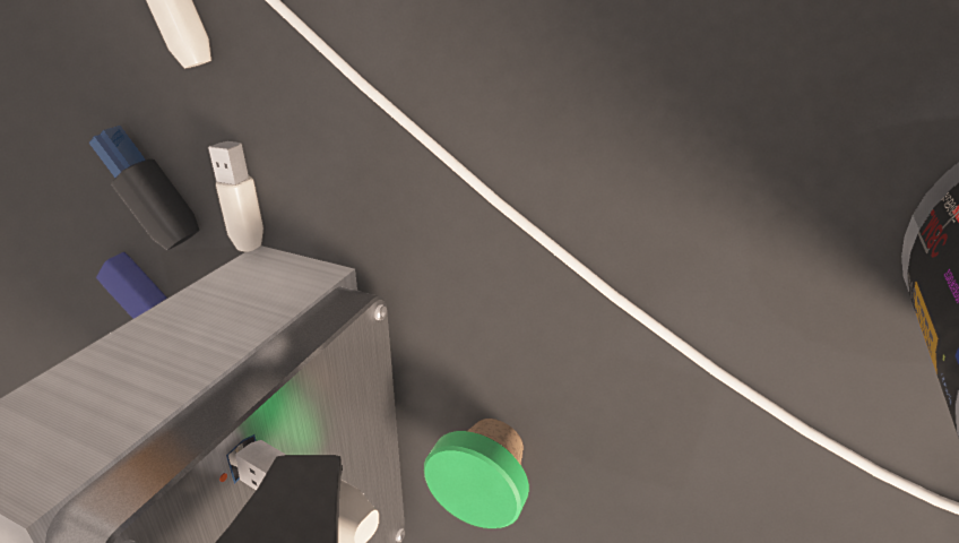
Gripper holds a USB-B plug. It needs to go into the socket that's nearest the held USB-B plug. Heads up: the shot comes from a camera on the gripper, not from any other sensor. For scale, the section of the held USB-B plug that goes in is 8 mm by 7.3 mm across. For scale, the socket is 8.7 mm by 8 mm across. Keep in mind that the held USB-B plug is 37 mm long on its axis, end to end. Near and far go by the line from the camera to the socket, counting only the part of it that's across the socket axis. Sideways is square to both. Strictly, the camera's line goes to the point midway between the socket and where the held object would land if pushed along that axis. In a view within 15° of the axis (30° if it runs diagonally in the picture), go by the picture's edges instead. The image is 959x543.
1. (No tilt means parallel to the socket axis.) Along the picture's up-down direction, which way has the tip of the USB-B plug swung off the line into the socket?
Upward
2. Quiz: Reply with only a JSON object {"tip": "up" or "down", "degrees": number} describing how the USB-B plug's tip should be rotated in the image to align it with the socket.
{"tip": "down", "degrees": 6.3}
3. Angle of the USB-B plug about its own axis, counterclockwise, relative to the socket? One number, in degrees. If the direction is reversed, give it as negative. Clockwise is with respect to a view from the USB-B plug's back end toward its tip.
-3.7
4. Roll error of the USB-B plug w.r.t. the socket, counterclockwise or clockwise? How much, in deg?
Clockwise, 3.7°
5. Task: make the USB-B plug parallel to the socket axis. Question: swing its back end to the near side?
No
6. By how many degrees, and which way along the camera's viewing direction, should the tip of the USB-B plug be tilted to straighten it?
4.1° toward the camera
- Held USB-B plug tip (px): (249, 457)
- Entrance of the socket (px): (243, 456)
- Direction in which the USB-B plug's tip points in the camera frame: [-0.84, -0.26, 0.47]
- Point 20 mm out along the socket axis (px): (311, 484)
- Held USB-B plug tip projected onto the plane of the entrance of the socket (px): (243, 454)
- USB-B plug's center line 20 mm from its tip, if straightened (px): (317, 485)
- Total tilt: 7.5°
